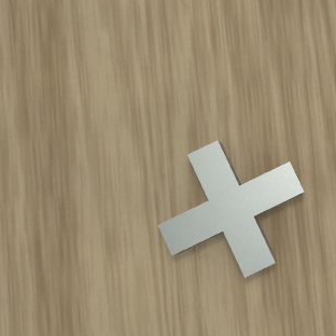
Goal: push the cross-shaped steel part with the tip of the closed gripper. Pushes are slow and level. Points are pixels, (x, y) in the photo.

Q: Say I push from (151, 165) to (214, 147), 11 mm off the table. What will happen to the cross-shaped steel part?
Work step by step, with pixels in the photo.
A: In the photo, it goes mostly right.
The center of mass is at (232, 208).
The push's line passes above the center of mass.
Pushing right, above the center of mass, turns it clockwise.
Answer: It slides, and turns clockwise by about 40° (seen from above).
